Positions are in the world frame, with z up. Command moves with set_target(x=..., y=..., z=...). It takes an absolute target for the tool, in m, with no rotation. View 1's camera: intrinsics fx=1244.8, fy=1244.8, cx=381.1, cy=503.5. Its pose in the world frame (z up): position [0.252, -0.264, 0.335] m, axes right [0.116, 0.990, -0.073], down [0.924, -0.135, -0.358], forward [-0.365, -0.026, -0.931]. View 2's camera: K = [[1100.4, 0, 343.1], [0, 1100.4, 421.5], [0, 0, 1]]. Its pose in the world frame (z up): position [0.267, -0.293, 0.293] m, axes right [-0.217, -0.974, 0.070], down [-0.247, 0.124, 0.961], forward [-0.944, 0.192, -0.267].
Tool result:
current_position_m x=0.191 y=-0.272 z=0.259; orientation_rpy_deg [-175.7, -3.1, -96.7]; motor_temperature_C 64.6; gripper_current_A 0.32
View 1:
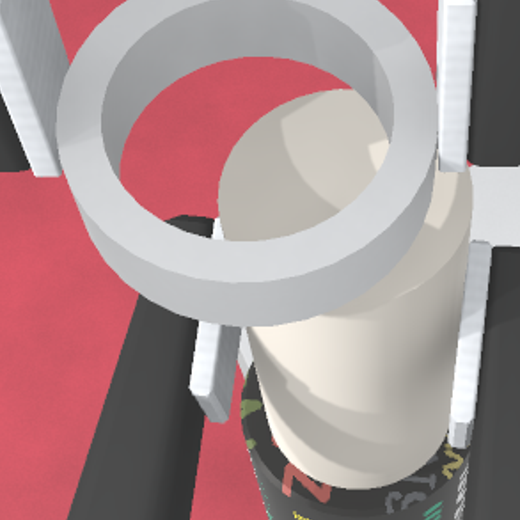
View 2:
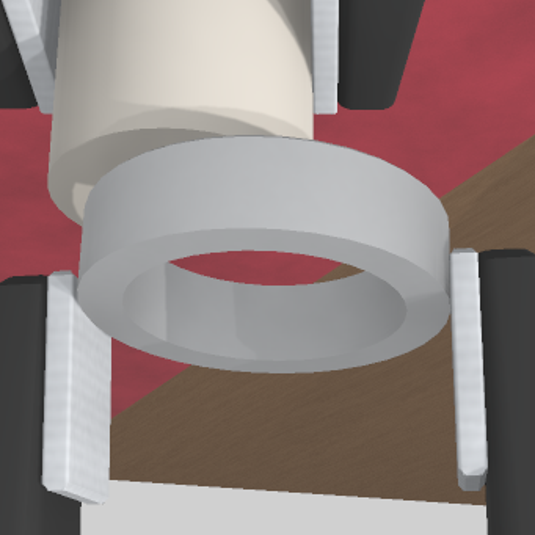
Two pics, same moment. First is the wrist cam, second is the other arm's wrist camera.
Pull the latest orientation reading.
[-175.7, -3.1, -96.7]

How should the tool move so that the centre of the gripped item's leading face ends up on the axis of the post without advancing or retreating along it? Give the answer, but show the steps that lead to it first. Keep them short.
Now at x=0.191 y=-0.272 z=0.259
Move by x=0.001 y=0.007 z=0.000
x: 0.191 + 0.001 = 0.192
y: -0.272 + 0.007 = -0.265
z: 0.259 + 0.000 = 0.259
So: set_target(x=0.192, y=-0.265, z=0.259)
